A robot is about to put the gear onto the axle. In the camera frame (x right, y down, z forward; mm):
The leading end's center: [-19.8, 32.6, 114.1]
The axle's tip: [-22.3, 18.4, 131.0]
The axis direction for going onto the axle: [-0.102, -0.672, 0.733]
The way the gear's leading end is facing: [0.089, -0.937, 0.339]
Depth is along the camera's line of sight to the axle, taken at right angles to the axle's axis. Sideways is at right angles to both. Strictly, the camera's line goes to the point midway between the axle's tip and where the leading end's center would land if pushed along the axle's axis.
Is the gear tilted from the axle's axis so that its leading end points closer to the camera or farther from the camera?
Closer
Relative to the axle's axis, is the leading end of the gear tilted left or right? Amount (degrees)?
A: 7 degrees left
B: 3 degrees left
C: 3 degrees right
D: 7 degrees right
D
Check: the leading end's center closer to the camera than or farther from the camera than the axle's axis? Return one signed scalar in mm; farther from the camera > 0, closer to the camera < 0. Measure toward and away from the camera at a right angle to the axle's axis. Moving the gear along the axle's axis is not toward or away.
-1.0
